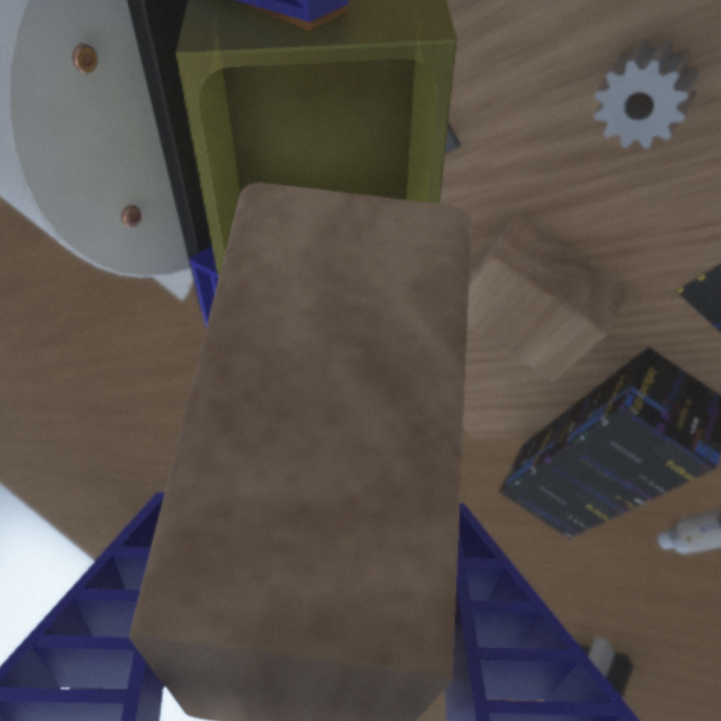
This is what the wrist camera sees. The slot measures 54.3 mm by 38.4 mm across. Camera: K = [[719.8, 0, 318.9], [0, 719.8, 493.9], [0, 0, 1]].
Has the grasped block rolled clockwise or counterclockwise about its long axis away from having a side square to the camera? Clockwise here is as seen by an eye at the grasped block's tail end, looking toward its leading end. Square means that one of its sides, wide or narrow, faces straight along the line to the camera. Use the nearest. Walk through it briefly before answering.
Across its leading end, its midline runs from (247, 299) to (443, 323)
Square to the camera, that would run from (247, 297) to (442, 325)
So it's rolled about 2° counterclockwise
Answer: Counterclockwise

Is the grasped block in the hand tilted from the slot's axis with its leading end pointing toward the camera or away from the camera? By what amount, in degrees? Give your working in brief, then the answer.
If it were straight, the grasped block would be seen about 40° from end-on
It's seen about 49° from end-on
Its tail end leans 49 - 40 = 9° away from the camera, so its leading end points toward the camera
Answer: Toward, 9°

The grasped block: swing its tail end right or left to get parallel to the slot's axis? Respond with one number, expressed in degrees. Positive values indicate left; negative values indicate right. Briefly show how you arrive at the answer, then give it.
Leading end at (345, 311)
50 mm back along its center line: (305, 588)
If it were straight, that would be at (356, 568)
The difference has a component of 52.6 px left
At about 7.43 px/mm, that's 52.6 / 7.43 = 7.1 mm
Its tail end leans asin(7.1 / 50) = 8° that way, so its leading end points right
Answer: -8

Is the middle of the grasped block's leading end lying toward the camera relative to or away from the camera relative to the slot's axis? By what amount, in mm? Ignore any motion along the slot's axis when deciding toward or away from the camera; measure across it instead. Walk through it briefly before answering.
Leading end at (345, 311), slot at (322, 218)
Gap along the axis ≈ 22.7 mm
Pushed straight in, it lands at (341, 231)
Its miss has a component of 13.1 px away from the camera
Scale that way ≈ 4.72 px/mm
Offset = 13.1 / 4.72 = 2.8 mm
Answer: Away, 2.8 mm

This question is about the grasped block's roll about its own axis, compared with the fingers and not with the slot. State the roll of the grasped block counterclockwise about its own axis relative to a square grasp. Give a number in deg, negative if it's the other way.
0

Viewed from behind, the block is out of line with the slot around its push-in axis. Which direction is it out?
Clockwise

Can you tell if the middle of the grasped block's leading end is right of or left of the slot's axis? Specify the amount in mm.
Right, 3.4 mm

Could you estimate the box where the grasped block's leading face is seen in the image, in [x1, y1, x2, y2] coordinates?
[238, 178, 476, 405]

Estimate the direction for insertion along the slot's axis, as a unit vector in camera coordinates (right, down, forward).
[-0.01, -0.82, 0.58]

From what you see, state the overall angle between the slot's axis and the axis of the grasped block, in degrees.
11°
